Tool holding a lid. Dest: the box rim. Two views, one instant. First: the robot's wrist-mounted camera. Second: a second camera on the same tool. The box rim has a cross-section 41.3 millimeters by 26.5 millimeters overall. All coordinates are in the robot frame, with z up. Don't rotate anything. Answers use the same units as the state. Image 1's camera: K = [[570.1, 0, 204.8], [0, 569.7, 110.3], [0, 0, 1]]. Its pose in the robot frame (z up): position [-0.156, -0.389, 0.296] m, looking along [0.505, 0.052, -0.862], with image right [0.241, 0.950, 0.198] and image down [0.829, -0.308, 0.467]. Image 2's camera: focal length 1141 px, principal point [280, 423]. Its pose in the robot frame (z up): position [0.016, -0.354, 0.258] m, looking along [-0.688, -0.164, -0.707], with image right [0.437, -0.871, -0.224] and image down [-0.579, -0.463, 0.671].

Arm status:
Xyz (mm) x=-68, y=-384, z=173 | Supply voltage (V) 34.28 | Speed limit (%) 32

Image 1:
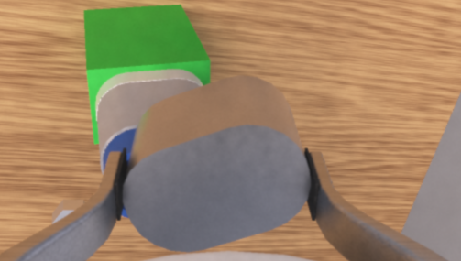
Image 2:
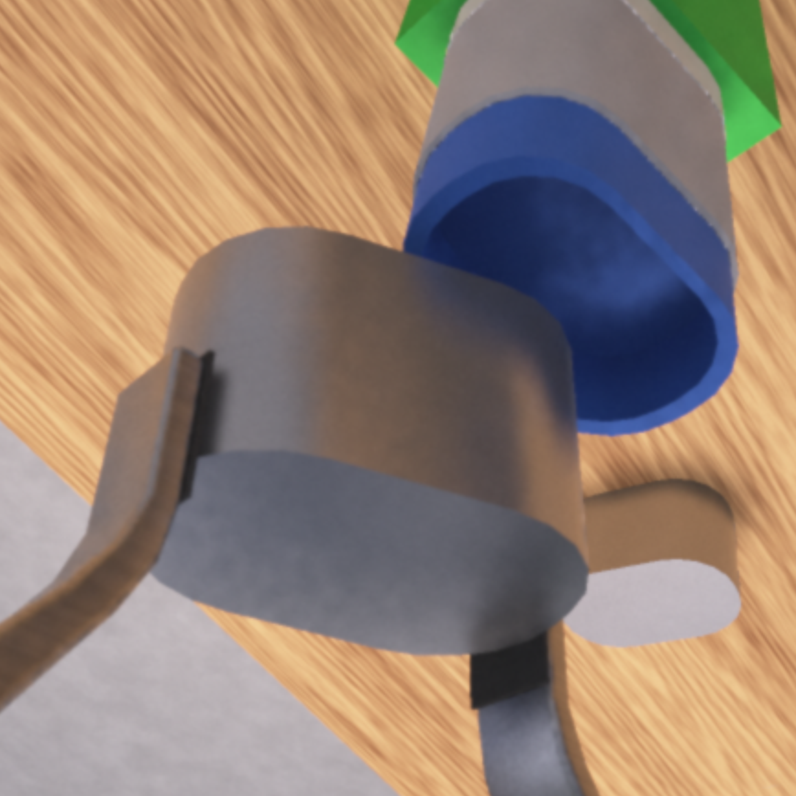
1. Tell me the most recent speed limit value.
32%

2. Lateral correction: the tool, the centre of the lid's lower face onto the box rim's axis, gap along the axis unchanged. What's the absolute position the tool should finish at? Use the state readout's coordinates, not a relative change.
x=-53, y=-401, z=173

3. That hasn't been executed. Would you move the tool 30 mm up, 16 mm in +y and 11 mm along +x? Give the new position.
x=-57, y=-368, z=203
